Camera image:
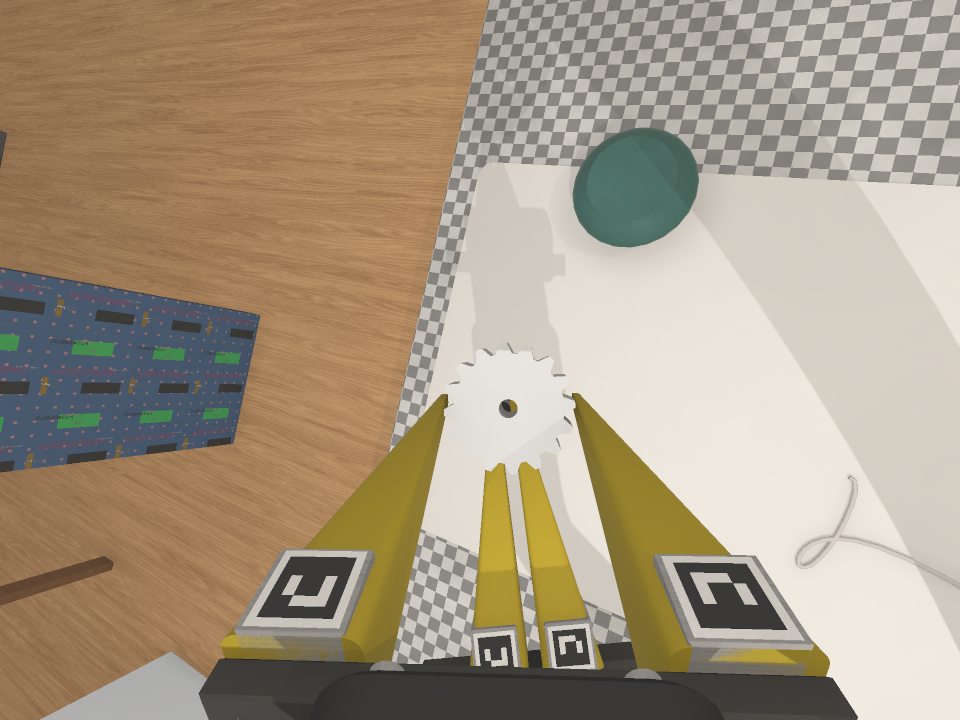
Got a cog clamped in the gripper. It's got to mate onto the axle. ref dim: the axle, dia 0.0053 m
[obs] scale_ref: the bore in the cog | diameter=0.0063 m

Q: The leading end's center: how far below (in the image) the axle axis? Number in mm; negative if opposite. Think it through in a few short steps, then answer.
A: Leading end at x=510, y=403, axle at x=503, y=408
Gap along the axis ≈ 2.6 mm
Pushed straight on, it lands at x=510, y=403
Its miss has a component of 5.4 px up in the image
Scale that way ≈ 2.71 px/mm
Offset = 5.4 / 2.71 = 2.0 mm
=> -2.0
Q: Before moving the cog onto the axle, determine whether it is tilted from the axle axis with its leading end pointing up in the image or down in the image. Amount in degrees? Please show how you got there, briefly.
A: Leading end at x=510, y=403
10 mm back along its center line: x=508, y=407
If it were straight, that would be at x=510, y=404
The difference has a component of 2.7 px down in the image
At about 2.93 px/mm, that's 2.7 / 2.93 = 0.9 mm
Its tail end leans asin(0.9 / 10) = 5° that way, so its leading end points up in the image
=> 5° up
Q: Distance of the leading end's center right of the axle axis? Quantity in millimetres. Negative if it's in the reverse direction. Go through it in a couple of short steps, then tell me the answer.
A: Leading end at x=510, y=403, axle at x=503, y=408
Gap along the axis ≈ 2.6 mm
Pushed straight on, it lands at x=510, y=403
Its miss has a component of 7.4 px right
Scale that way ≈ 2.7 px/mm
Offset = 7.4 / 2.7 = 2.7 mm
=> 2.7
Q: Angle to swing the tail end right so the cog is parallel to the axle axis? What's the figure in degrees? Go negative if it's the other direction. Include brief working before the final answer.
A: Leading end at x=510, y=403
10 mm back along its center line: x=508, y=407
If it were straight, that would be at x=510, y=404
The difference has a component of 1.7 px left
At about 2.92 px/mm, that's 1.7 / 2.92 = 0.6 mm
Its tail end leans asin(0.6 / 10) = 3° that way, so its leading end points right
=> 3
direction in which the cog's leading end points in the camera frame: [0.12, -0.02, 0.99]
